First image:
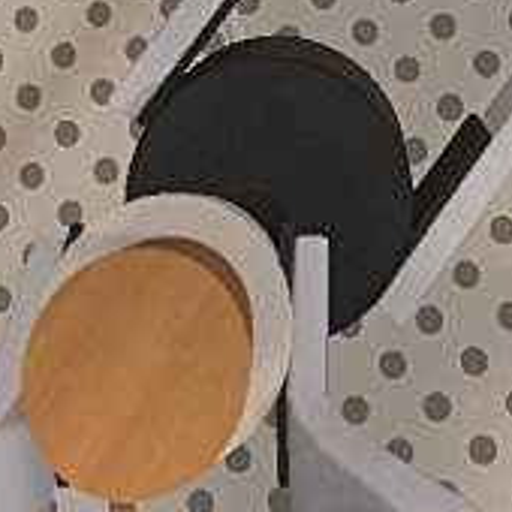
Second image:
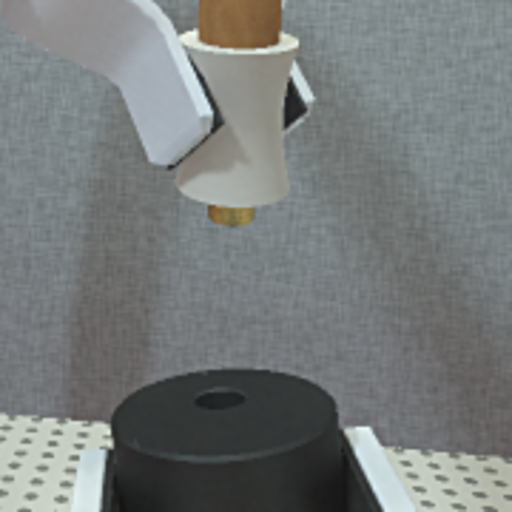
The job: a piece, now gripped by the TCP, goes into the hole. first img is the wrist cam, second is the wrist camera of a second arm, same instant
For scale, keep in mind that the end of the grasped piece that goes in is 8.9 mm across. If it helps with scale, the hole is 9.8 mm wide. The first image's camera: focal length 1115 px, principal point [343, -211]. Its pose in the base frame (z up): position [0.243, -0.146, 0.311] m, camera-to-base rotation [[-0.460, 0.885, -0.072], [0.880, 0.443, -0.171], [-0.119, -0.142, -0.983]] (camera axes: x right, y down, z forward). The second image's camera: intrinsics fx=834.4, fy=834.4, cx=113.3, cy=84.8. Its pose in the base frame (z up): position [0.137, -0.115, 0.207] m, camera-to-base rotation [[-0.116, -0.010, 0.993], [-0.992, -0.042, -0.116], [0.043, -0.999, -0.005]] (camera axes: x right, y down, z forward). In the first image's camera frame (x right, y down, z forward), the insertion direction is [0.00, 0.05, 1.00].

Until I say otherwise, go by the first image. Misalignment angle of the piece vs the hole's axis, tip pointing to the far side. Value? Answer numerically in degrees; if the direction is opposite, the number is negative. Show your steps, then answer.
If it were straight, the piece would be seen about 22° from end-on
It's seen about 5° from end-on
Its rear end leans 22 - 5 = 17° to the near side, so its tip points to the far side
Answer: 17

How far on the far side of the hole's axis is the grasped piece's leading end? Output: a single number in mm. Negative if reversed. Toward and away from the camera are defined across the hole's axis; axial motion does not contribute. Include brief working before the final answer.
The first image: tip at [190, 294], hole at [251, 227]
The second image: tip at [230, 217], hole at [219, 398]
Let g be the gap along the axis, d the offset away from the first image's camera, and s the offset to the right in the first image
s ≈ -5.1 mm
In the first image it looks 8.4 mm out along the axis: 0.32 g + 0.94 d + 0.04 s = 8.4
In the second image it looks 32.0 mm out along the axis: 0.93 g + 0.33 d - 0.14 s = 32.0
Solving: g = 34.6 mm, d = -2.6 mm
Answer: -2.6
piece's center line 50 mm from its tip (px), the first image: [148, 354]
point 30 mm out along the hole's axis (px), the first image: [230, 315]
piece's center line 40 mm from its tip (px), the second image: [239, 10]
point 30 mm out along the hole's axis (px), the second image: [203, 242]
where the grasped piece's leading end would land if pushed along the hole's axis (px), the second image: [250, 397]
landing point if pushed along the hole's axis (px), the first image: [223, 198]

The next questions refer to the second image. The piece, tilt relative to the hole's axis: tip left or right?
left

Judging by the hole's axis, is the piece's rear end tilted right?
yes

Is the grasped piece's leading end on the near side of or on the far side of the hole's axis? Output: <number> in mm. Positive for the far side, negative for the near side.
-0.5

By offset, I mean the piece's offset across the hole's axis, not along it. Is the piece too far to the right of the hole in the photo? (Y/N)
Y

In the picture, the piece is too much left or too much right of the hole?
Too much right
